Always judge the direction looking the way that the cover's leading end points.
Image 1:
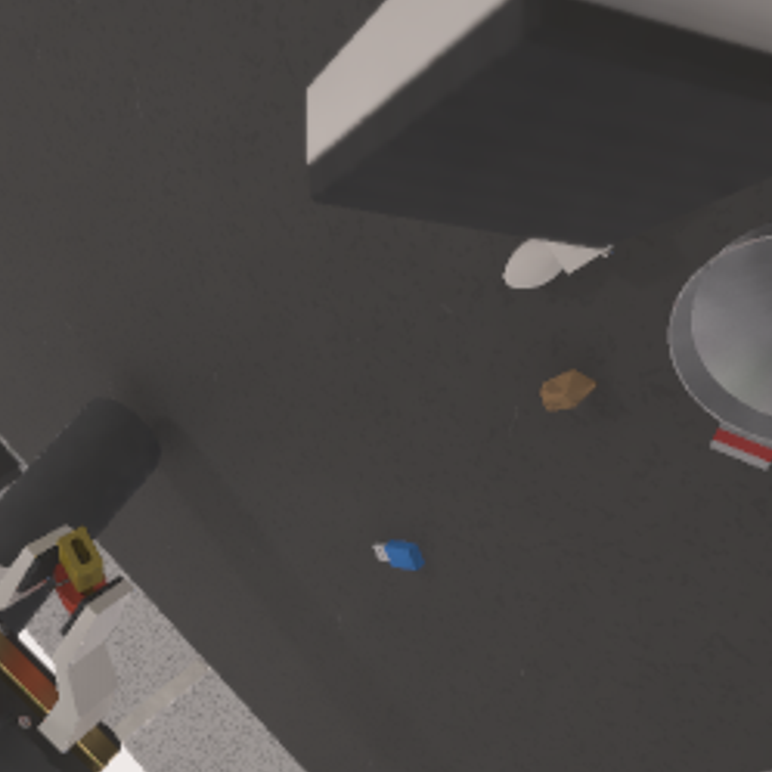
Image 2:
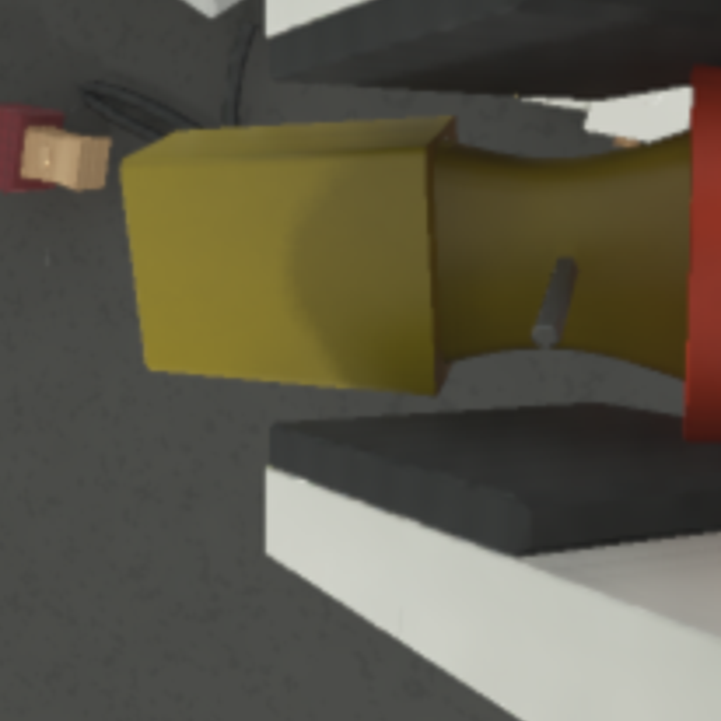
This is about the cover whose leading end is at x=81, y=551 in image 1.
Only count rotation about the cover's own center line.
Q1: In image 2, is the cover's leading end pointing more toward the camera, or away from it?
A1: Away
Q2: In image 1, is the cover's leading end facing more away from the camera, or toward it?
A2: Toward
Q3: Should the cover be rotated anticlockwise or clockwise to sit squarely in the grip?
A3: Clockwise
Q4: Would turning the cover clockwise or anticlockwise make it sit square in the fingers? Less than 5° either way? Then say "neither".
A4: Clockwise
